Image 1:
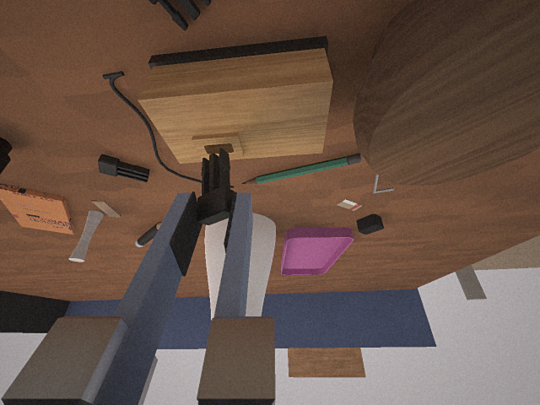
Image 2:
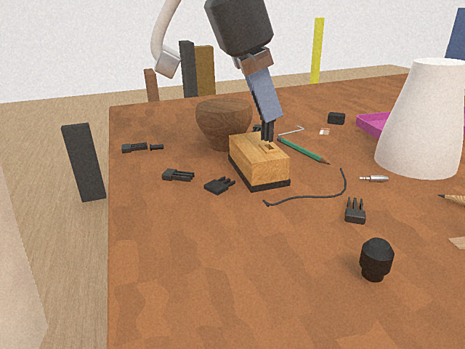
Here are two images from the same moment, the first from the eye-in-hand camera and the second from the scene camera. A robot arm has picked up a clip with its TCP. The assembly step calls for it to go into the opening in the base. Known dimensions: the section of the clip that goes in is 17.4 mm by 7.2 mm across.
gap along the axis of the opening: 9 mm
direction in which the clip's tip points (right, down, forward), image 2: [-0.01, 0.93, 0.36]
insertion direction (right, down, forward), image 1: [-0.01, -0.86, 0.51]
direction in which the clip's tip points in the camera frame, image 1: [-0.11, -0.88, 0.45]
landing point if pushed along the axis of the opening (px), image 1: (217, 145)
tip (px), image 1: (215, 156)
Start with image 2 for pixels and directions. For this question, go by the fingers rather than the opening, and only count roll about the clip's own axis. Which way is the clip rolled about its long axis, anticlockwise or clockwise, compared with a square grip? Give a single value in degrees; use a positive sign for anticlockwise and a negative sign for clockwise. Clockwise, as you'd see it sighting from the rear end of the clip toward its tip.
32
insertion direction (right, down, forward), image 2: [0.03, 0.89, 0.46]
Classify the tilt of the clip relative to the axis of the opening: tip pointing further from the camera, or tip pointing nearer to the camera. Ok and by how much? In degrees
nearer, 7 deg
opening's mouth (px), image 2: (269, 146)
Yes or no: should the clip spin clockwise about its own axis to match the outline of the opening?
yes
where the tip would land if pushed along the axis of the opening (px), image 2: (266, 147)
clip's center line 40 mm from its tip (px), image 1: (216, 214)
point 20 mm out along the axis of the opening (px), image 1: (215, 173)
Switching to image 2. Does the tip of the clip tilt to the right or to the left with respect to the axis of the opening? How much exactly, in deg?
left, 2 deg
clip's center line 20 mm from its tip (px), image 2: (267, 126)
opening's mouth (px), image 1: (219, 149)
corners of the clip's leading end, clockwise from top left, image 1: (202, 158), (221, 147), (229, 153), (210, 163)
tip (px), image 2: (266, 140)
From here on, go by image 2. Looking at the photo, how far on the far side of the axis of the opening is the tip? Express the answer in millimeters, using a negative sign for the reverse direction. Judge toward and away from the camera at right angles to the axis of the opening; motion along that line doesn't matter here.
-2
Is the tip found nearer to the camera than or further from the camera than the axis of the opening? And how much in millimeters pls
nearer, 2 mm
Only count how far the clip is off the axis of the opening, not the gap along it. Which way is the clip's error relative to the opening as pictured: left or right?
Left
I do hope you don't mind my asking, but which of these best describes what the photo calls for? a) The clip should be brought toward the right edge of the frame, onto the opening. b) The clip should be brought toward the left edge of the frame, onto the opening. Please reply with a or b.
a
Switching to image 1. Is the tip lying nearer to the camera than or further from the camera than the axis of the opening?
nearer
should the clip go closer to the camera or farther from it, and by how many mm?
farther from the camera, 3 mm
